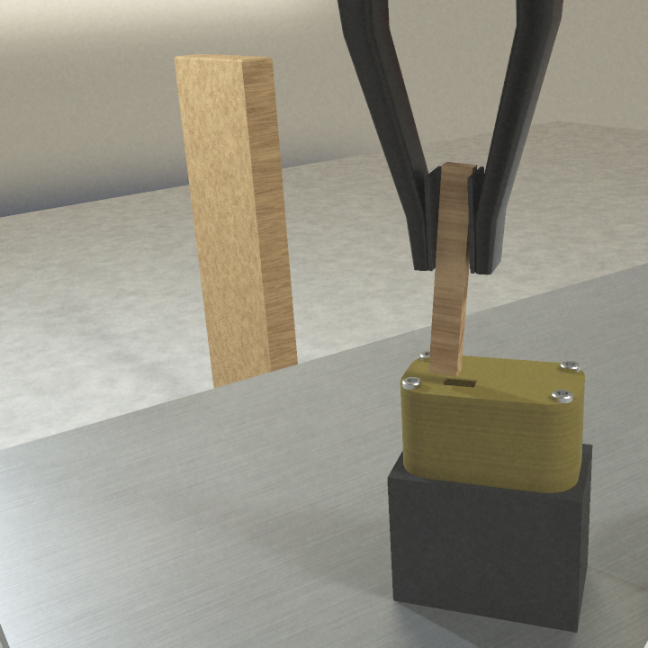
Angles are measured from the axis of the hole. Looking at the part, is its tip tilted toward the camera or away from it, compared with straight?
away

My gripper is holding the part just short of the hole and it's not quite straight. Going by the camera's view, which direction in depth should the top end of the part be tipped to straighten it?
Away from the camera

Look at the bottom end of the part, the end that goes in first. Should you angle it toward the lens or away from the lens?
toward

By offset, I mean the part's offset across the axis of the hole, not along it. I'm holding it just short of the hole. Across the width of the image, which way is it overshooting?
To the left.

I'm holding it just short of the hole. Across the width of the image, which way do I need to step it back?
To the right.

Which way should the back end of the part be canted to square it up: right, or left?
It should be canted left.

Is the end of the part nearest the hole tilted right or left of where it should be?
left
